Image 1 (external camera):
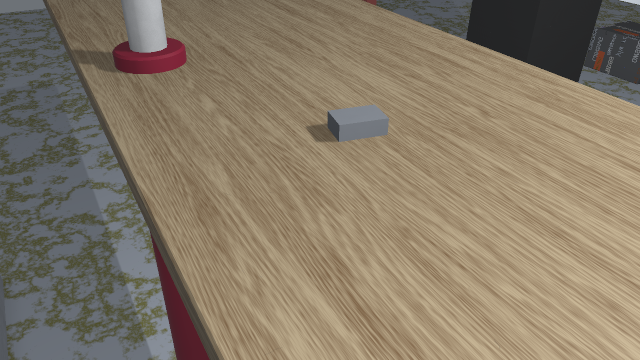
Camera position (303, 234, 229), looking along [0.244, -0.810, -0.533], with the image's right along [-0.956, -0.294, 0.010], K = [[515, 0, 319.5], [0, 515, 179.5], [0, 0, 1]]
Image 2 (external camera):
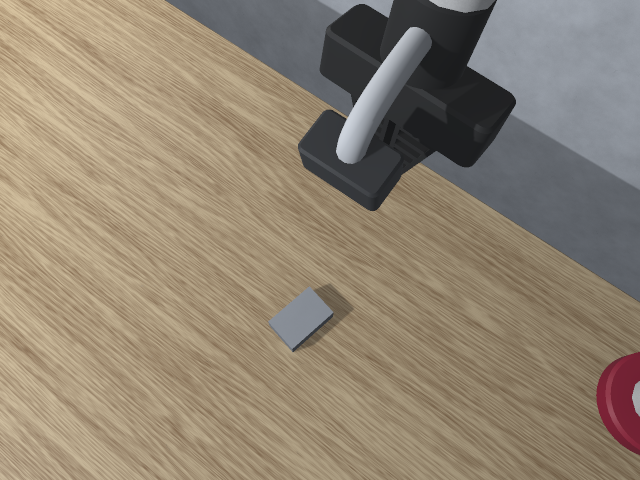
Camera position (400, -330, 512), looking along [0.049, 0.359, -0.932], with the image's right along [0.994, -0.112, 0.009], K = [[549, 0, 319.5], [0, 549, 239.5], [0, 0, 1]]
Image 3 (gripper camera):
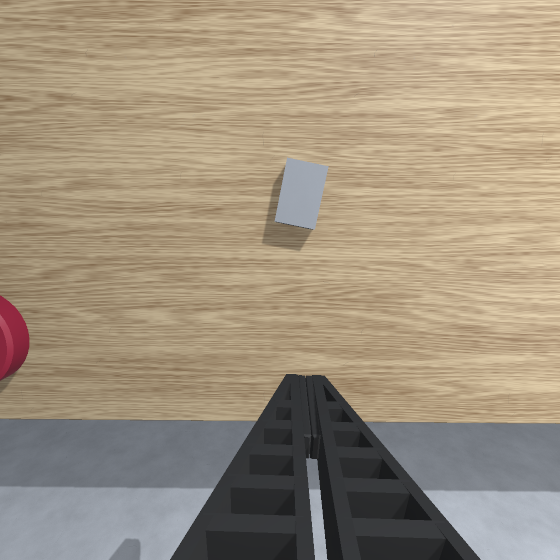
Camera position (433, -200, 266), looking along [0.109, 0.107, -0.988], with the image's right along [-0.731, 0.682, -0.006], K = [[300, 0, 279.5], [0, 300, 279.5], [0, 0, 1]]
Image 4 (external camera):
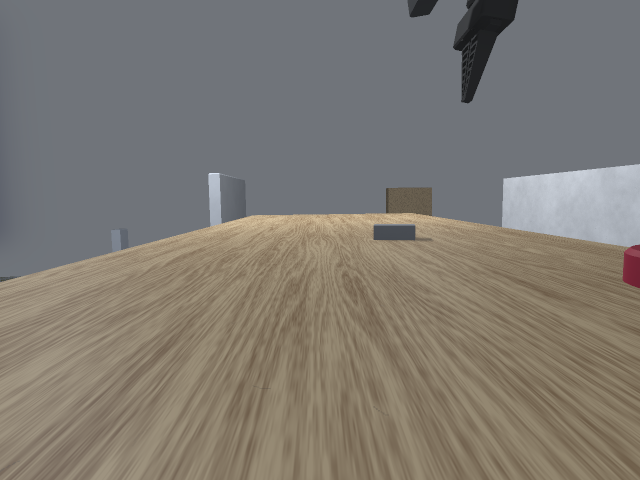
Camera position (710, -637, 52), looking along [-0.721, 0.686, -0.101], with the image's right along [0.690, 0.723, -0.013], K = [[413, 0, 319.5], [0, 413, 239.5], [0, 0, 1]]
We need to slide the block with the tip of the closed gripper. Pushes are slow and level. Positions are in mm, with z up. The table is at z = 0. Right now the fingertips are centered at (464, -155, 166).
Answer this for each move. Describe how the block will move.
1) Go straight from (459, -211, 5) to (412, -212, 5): It slides along with almost no turn.
